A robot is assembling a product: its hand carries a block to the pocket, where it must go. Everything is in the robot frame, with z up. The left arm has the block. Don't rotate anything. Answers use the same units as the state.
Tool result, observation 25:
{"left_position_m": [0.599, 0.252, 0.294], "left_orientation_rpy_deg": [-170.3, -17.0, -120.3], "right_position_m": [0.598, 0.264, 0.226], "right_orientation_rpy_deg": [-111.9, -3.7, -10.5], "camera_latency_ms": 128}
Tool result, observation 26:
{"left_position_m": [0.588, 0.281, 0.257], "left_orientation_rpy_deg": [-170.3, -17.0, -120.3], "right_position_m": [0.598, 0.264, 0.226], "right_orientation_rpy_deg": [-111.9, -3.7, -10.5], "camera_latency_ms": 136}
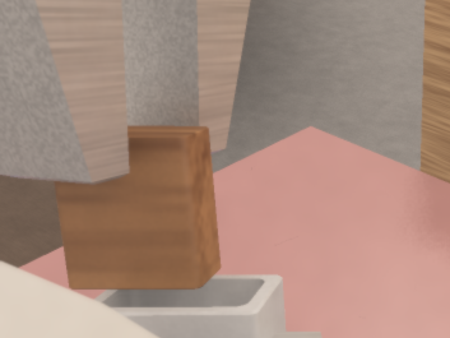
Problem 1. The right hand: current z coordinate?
0.226
